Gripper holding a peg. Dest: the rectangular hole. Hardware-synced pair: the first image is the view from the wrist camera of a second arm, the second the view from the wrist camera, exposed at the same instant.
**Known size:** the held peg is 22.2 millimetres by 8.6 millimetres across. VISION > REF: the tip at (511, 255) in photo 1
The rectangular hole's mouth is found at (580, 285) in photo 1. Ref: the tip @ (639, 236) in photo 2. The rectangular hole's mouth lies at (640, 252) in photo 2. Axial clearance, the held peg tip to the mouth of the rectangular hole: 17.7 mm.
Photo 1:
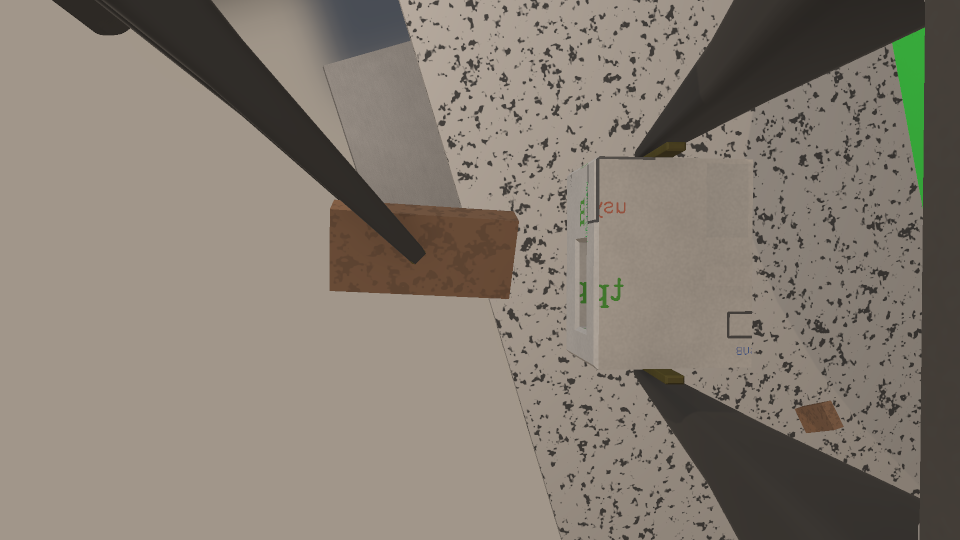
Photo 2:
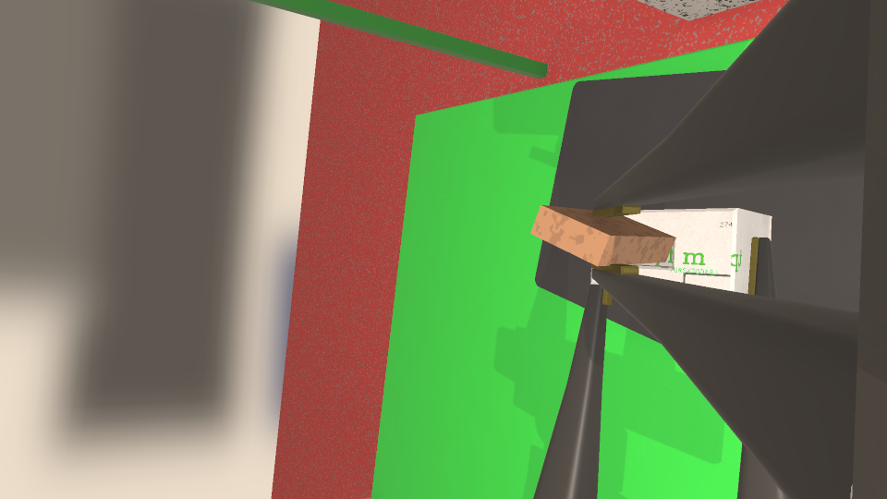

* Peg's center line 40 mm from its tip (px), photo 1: (361, 246)
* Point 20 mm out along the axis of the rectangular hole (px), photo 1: (505, 285)
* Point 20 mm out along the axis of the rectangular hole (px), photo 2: (613, 251)
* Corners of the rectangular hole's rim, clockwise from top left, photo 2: (611, 239), (672, 240), (671, 267), (610, 264)
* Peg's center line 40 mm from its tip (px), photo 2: (581, 234)
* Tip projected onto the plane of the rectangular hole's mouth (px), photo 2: (662, 238)
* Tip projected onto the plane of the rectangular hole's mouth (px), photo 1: (575, 255)

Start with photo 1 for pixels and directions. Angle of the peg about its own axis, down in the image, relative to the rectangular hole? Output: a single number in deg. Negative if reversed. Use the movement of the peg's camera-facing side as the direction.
21.8

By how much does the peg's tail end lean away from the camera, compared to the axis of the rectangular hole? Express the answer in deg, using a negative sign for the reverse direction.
-1.8

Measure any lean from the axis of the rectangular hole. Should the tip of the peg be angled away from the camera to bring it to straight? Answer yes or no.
no

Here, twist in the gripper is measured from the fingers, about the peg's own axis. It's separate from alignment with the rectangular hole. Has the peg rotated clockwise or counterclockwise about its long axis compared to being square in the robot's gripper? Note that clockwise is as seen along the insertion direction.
Clockwise

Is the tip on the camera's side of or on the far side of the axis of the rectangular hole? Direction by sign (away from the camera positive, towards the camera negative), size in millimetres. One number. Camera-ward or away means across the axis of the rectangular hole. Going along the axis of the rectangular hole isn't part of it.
5.2

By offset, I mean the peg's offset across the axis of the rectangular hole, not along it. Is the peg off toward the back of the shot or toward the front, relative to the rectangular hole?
Toward the back

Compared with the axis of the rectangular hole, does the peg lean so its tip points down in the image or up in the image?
Down
